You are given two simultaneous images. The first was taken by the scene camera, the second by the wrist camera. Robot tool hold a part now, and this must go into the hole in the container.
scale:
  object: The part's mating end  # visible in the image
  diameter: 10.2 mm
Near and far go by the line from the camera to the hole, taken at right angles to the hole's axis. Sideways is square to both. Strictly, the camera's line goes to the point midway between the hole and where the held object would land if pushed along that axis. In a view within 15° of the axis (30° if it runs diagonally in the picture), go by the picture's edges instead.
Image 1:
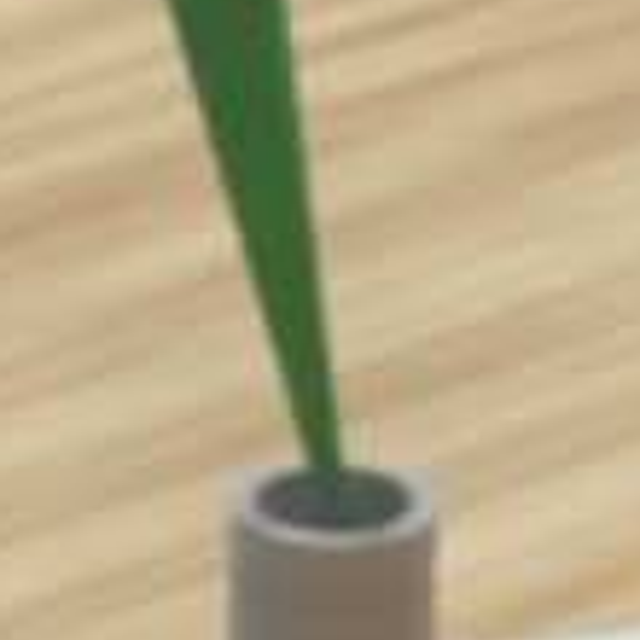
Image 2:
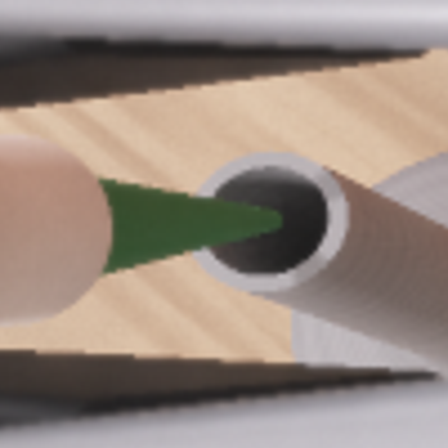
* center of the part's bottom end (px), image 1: (333, 499)
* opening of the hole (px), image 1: (333, 499)
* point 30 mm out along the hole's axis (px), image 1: (341, 72)
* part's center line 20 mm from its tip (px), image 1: (275, 225)
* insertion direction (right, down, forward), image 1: [-0.06, 0.89, 0.46]
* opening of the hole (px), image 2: (264, 221)
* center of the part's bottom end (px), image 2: (271, 220)
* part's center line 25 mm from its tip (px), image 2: (164, 224)
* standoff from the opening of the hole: 0.4 mm
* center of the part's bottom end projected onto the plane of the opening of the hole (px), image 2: (272, 220)
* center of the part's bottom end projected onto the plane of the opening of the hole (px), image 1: (333, 504)

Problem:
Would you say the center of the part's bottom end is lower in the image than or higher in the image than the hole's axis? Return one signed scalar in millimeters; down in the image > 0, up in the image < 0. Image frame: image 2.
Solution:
-0.4

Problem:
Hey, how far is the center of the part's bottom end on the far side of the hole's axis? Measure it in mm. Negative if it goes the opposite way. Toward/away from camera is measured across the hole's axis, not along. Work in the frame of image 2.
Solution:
-0.6

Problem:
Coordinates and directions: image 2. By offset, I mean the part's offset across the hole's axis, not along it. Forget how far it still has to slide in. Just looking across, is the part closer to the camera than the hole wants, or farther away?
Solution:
closer

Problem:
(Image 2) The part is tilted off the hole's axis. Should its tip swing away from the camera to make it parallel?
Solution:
no

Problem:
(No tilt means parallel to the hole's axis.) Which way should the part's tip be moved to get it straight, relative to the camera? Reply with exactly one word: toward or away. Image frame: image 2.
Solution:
toward

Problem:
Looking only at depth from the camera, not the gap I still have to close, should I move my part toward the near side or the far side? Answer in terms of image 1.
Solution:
Toward the far side.

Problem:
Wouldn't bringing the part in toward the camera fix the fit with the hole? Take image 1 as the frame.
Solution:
No
